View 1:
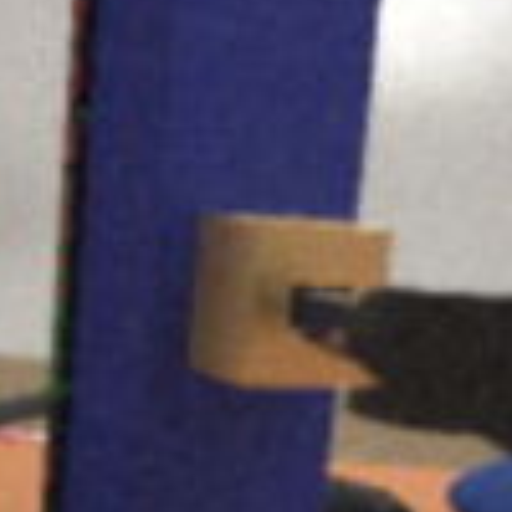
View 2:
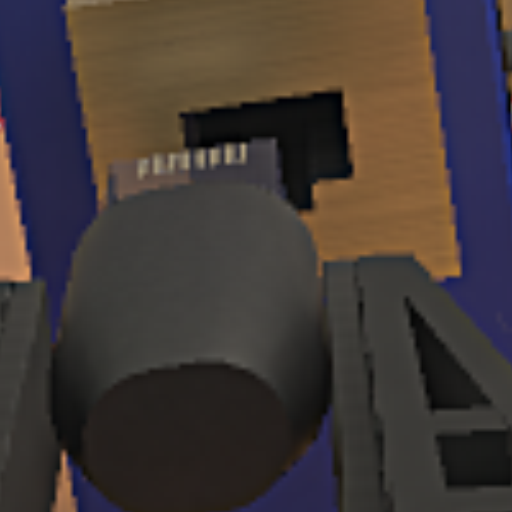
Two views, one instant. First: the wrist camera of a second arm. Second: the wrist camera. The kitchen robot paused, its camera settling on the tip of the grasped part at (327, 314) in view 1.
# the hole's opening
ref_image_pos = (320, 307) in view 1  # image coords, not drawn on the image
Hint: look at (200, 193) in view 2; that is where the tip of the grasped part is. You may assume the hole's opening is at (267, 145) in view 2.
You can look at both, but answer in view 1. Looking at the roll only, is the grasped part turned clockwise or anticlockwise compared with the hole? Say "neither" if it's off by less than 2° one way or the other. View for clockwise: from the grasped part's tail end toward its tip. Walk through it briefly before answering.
Across its tip, its midline runs from (324, 342) to (331, 285)
Matched to the hole, that would run from (324, 342) to (330, 285)
So it's rolled about 0°
=> neither
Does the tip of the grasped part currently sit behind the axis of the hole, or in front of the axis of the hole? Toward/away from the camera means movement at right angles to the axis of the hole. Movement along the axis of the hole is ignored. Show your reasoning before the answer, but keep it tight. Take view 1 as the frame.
View 1: tip at (327, 314), hole at (320, 307)
View 2: tip at (200, 193), hole at (267, 145)
Let g be the gap along the axis, d the offset away from view 1's camera, and s the offset downward in view 1
s ≈ 0.7 mm
In view 1 it looks 1.3 mm out along the axis: 0.6 g + 0.8 d = 1.3
In view 2 it looks -4.8 mm across the axis (right is positive): 1.0 d - 0.06 s = -4.8
Solving: g = 8.5 mm, d = -4.8 mm
=> In front
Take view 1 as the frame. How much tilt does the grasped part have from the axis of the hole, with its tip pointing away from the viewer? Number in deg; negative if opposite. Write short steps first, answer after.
Tip at (327, 314)
10 mm back along its center line: (366, 323)
If it were straight, that would be at (366, 323)
The difference has a component of 0.0 px away from the viewer
At about 5.18 px/mm, that's 0.0 / 5.18 = 0.0 mm
Its tail end leans asin(0.0 / 10) = 0° that way
=> 0
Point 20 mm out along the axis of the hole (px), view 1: (397, 326)
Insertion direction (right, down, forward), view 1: [-0.50, -0.30, 0.81]
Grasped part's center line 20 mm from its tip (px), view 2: (194, 306)
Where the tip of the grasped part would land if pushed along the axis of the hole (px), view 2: (203, 153)
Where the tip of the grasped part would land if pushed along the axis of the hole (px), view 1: (296, 306)
